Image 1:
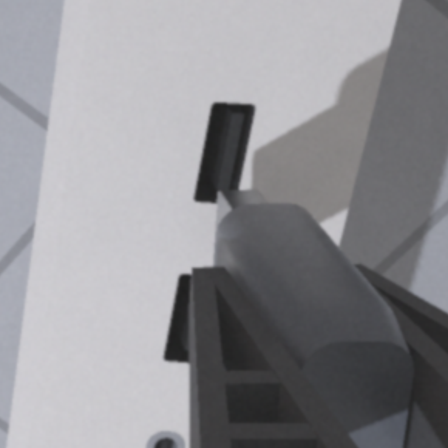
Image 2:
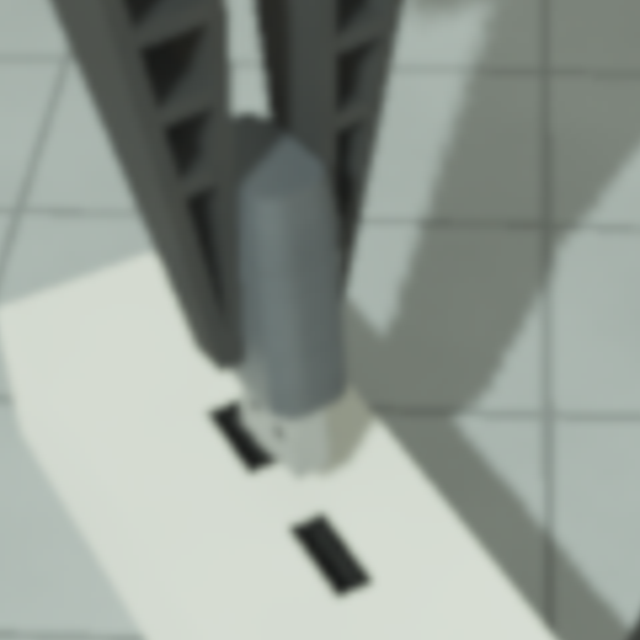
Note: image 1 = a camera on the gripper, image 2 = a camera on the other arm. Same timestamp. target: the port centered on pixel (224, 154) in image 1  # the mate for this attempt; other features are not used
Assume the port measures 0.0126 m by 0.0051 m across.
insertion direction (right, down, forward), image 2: [0.00, 0.72, 0.70]
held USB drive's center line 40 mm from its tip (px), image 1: (342, 409)
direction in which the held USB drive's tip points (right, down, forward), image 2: [0.01, 0.73, 0.68]
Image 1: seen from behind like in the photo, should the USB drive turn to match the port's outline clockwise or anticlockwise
clockwise
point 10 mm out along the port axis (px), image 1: (244, 183)
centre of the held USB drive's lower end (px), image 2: (285, 444)
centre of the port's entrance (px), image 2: (244, 435)
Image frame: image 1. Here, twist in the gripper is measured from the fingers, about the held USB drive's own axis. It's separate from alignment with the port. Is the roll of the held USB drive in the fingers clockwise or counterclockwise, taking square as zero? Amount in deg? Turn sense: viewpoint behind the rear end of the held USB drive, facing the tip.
0°
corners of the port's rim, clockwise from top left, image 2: (203, 411), (240, 397), (286, 460), (249, 476)
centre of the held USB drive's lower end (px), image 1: (234, 237)
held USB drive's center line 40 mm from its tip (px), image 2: (260, 172)
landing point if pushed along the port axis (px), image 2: (287, 474)
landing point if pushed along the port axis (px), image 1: (224, 220)
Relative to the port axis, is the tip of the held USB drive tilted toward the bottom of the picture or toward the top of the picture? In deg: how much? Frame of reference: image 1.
down, 1°
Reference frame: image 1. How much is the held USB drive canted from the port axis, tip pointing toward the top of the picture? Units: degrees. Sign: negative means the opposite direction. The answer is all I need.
-1
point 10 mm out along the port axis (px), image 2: (239, 377)
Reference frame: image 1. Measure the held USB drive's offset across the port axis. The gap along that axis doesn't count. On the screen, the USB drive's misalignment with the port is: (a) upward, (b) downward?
(b) downward
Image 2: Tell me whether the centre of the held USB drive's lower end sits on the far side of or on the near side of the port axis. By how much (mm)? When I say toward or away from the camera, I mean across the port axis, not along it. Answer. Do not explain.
near side, 7.1 mm
